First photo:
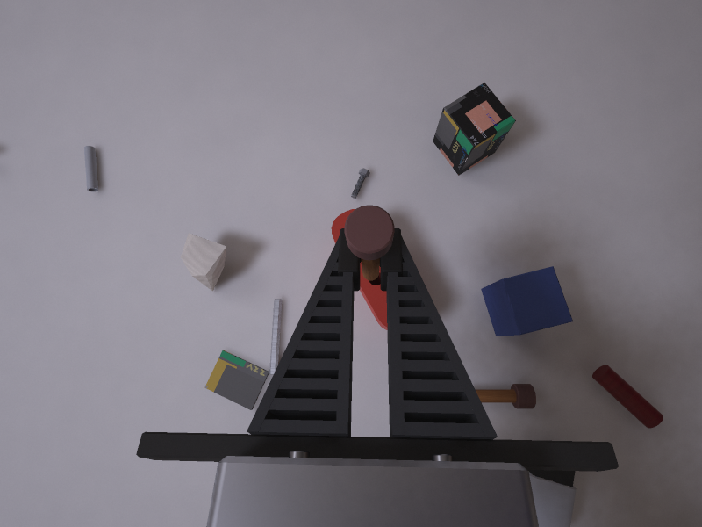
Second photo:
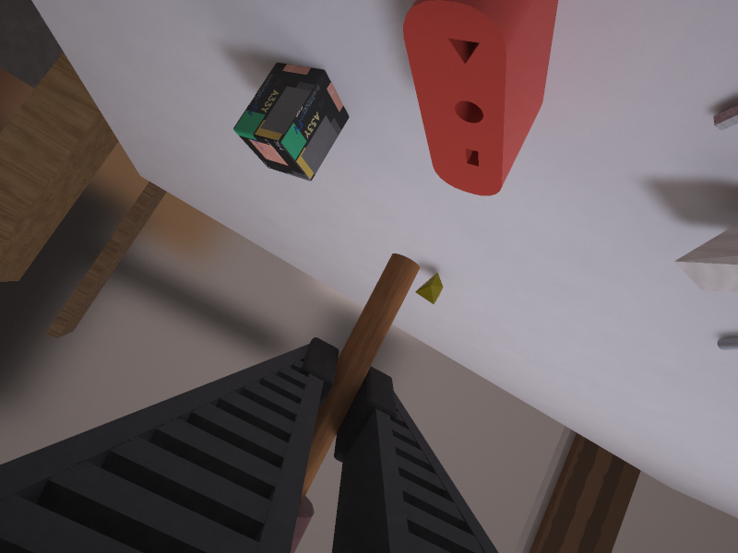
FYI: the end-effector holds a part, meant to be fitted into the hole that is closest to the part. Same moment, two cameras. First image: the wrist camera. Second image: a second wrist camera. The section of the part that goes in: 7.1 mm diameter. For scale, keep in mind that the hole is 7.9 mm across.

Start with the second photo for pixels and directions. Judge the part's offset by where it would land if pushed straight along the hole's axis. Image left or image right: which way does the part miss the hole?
Image right
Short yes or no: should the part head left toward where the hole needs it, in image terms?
Yes
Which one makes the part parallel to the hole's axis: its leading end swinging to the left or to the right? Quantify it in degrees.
0°
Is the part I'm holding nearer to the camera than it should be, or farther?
It's nearer than it should be.
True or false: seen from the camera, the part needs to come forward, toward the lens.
False
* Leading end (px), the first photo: (370, 272)
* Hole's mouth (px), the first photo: (375, 278)
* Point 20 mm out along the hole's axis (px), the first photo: (376, 272)
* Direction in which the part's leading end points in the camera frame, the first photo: [0.06, 0.20, 0.98]
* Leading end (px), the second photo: (405, 261)
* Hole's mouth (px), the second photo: (468, 112)
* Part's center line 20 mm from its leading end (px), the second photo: (365, 339)
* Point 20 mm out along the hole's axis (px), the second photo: (435, 175)
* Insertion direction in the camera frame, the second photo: [0.46, -0.87, 0.19]
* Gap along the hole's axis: 44 mm
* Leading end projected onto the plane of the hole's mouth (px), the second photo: (485, 109)
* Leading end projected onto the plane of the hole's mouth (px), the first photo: (370, 286)
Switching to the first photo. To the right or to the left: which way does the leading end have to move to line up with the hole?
Right
